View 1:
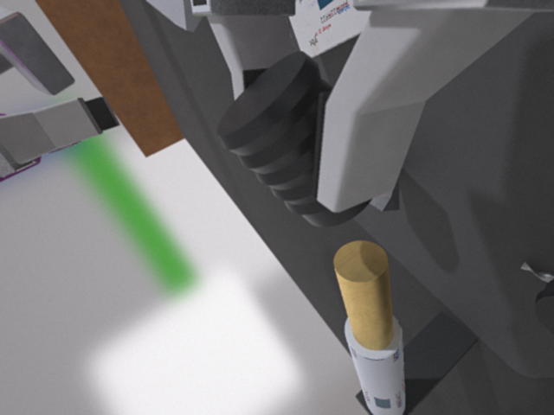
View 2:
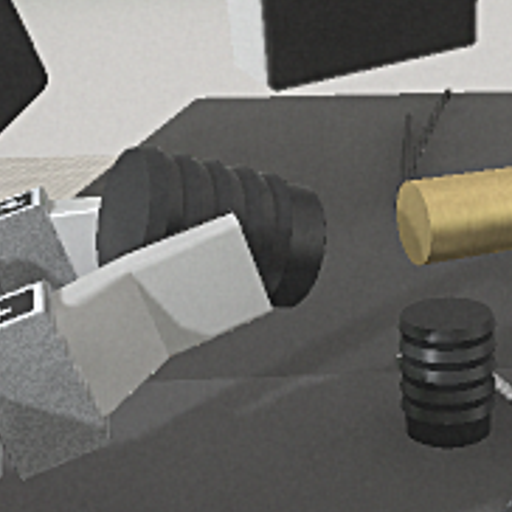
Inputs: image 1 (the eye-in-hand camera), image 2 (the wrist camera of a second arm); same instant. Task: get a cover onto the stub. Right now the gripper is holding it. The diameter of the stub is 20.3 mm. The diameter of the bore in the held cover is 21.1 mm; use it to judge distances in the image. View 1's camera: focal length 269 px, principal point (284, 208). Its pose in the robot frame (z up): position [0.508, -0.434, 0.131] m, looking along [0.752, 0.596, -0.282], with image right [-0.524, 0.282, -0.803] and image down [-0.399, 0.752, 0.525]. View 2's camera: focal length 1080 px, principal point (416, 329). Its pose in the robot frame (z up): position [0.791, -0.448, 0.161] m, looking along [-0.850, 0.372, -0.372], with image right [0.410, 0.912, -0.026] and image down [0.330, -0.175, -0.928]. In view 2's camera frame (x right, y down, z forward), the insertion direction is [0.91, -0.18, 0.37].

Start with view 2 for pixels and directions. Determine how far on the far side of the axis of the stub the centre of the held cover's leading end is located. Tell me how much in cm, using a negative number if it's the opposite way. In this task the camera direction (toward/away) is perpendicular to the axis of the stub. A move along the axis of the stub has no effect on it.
-0.44

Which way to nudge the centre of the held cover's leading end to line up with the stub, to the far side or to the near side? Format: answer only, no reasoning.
far side

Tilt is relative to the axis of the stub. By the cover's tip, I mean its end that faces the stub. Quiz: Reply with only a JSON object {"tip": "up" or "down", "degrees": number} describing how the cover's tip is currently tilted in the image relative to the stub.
{"tip": "down", "degrees": 16.5}

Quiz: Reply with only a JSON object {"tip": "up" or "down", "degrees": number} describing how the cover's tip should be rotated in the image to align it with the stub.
{"tip": "up", "degrees": 16.5}

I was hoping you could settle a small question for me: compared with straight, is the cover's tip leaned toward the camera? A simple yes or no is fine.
No

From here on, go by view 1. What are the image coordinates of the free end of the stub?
(359, 260)

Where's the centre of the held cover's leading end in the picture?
(338, 192)

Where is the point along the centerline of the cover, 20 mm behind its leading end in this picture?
(304, 150)

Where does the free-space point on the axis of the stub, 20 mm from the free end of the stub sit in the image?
(353, 222)

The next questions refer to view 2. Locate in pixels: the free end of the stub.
(413, 223)

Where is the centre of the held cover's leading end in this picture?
(294, 247)

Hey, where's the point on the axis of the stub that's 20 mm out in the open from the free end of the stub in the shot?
(334, 235)

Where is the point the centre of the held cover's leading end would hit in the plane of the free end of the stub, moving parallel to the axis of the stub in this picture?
(421, 227)

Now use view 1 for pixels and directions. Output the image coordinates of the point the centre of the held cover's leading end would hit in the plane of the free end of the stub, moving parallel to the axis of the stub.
(351, 254)

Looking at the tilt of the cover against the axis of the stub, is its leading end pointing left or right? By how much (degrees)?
20.7° right
